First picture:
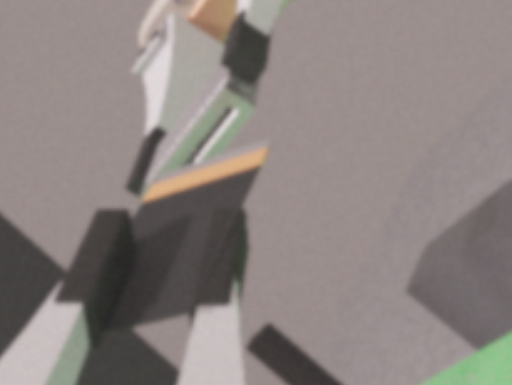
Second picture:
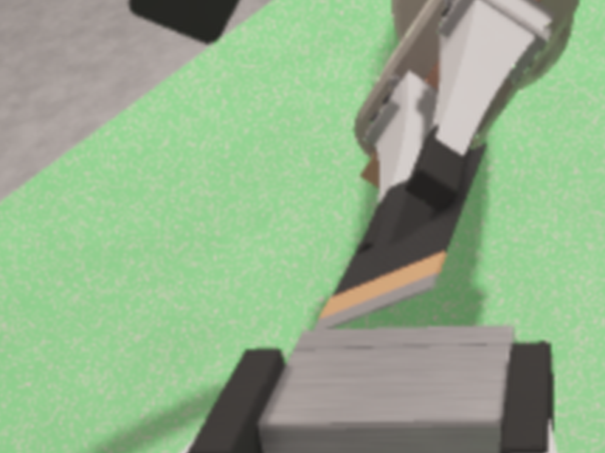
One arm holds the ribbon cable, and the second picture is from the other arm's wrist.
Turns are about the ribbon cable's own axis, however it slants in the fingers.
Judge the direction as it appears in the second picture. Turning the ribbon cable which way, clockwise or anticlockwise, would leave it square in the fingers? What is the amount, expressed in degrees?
anticlockwise, 24 degrees

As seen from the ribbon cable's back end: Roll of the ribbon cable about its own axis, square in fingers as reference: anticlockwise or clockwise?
anticlockwise

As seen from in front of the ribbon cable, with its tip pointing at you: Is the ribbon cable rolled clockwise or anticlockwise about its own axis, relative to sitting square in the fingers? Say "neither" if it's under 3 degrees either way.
clockwise

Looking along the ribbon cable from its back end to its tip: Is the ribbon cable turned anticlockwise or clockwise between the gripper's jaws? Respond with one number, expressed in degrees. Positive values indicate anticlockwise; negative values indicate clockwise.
24
